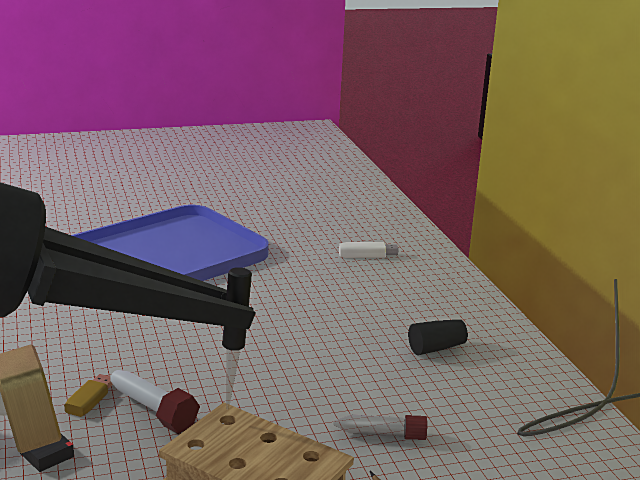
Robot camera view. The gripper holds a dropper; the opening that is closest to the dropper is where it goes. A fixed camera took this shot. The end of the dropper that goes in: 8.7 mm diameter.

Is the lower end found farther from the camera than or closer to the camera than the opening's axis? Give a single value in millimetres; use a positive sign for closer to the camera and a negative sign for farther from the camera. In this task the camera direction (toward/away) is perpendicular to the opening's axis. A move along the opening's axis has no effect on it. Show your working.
Lower end at x=227, y=408, opening at x=227, y=420
Gap along the axis ≈ 8.0 mm
Pushed straight in, it lands at x=227, y=419
Its miss has a component of 0.2 px farther from the camera
Scale that way ≈ 0.98 px/mm
Offset = 0.2 / 0.98 = 0.2 mm
So: -0.2

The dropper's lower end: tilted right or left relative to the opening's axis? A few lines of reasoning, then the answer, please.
Lower end at x=227, y=408
50 mm back along its center line: x=234, y=331
If it were straight, that would be at x=228, y=334
The difference has a component of 6.7 px right
At about 1.76 px/mm, that's 6.7 / 1.76 = 3.8 mm
Its tail end leans asin(3.8 / 50) = 4° that way, so its lower end points left
So: left

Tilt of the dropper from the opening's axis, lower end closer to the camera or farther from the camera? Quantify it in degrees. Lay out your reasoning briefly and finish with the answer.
Lower end at x=227, y=408
50 mm back along its center line: x=234, y=331
If it were straight, that would be at x=228, y=334
The difference has a component of 3.7 px farther from the camera
At about 0.88 px/mm, that's 3.7 / 0.88 = 4.2 mm
Its tail end leans asin(4.2 / 50) = 5° that way, so its lower end points closer to the camera
So: closer, 5°
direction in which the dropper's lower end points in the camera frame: [-0.11, 0.94, 0.32]
